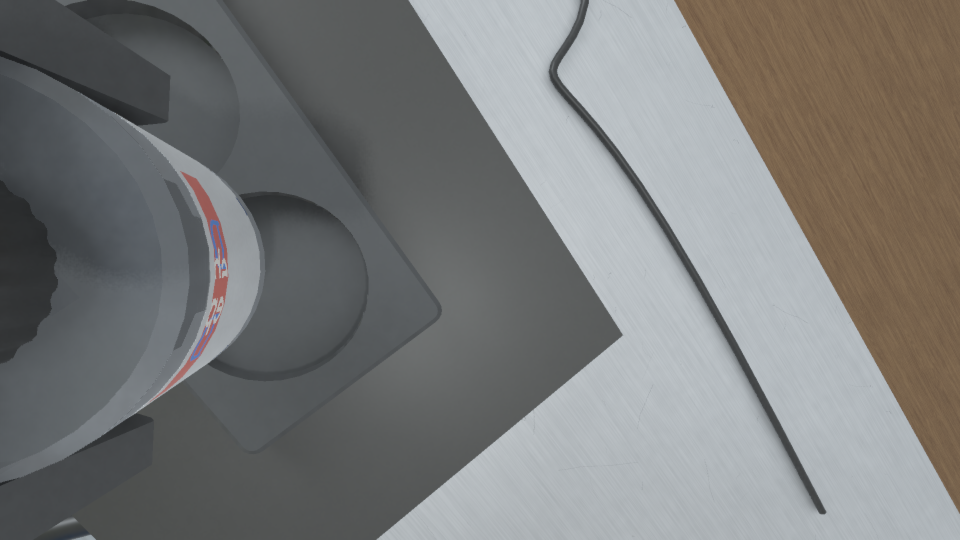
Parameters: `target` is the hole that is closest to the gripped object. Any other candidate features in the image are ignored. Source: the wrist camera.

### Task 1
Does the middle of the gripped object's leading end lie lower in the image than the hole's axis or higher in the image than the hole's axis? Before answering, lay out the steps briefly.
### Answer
Leading end at (140, 264), hole at (271, 287)
Gap along the axis ≈ 32.7 mm
Pushed straight in, it lands at (196, 262)
Its miss has a component of 24.7 px toward the top of the picture
Scale that way ≈ 3.65 px/mm
Offset = 24.7 / 3.65 = 6.8 mm
Answer: higher
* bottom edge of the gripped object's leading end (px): (143, 370)
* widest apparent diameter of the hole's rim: 205 px
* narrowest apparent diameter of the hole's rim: 189 px
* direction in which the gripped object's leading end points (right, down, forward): [-0.25, -0.04, 0.97]
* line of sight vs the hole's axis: 11 degrees
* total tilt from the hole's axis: 0 degrees
